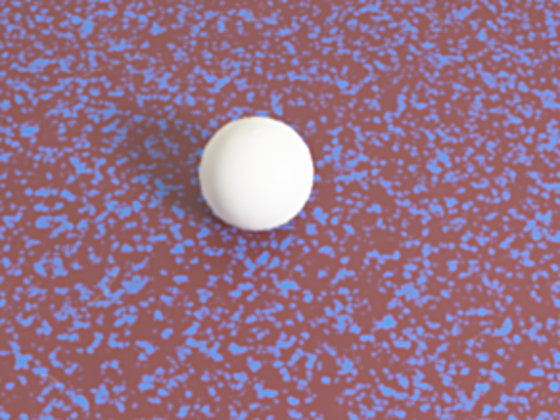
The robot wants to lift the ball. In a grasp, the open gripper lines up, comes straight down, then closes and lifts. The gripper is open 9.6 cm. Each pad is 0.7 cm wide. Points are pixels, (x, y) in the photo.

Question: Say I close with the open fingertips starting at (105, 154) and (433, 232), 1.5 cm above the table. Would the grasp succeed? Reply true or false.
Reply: true
